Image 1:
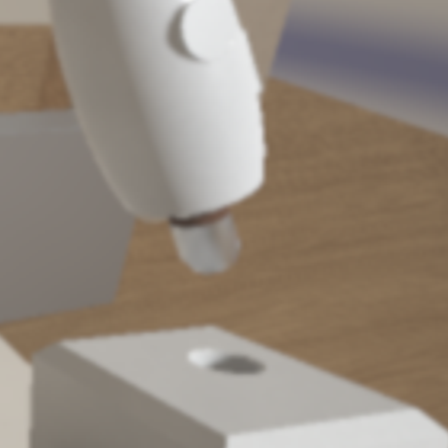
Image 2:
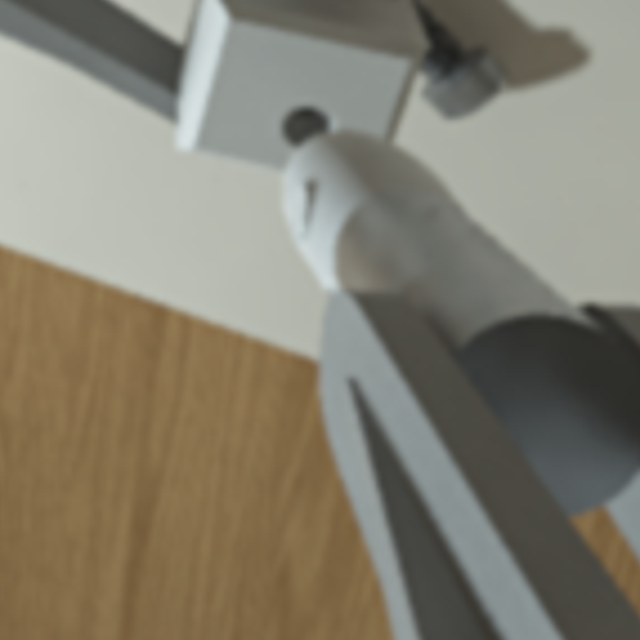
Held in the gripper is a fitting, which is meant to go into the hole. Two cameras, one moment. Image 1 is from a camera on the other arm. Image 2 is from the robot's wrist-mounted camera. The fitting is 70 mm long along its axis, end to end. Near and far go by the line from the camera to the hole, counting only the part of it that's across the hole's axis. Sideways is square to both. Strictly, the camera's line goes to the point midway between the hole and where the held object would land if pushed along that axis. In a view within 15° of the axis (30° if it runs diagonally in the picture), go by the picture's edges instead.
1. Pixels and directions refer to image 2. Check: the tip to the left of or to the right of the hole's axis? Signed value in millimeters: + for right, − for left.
1.5

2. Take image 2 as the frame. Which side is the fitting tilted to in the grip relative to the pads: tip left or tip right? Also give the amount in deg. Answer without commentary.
5° right

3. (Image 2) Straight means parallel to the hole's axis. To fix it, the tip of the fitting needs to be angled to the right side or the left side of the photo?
It needs to be angled to the right side.

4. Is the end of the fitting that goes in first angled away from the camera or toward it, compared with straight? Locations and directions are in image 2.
away

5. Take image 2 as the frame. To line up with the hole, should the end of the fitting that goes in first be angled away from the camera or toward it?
toward
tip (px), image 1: (213, 263)
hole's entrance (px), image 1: (226, 361)
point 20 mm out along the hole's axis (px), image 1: (236, 179)
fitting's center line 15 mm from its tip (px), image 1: (174, 135)
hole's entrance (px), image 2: (308, 128)
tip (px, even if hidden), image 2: (325, 166)
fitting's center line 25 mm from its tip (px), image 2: (376, 224)
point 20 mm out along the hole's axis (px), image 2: (320, 216)
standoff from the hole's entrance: 10.6 mm
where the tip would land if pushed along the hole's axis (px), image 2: (318, 122)
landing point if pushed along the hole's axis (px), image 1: (208, 359)
